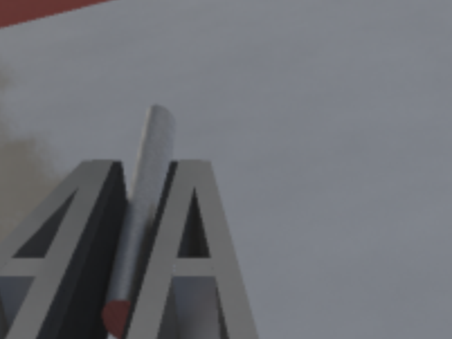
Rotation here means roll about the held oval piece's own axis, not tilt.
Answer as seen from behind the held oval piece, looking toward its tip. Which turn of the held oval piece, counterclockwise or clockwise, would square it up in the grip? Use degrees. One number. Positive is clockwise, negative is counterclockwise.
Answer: 22
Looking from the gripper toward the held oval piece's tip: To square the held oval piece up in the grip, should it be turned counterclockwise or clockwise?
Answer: clockwise
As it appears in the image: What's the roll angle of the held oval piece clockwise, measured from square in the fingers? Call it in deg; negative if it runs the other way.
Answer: -22
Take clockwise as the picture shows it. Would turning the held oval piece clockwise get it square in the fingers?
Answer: yes
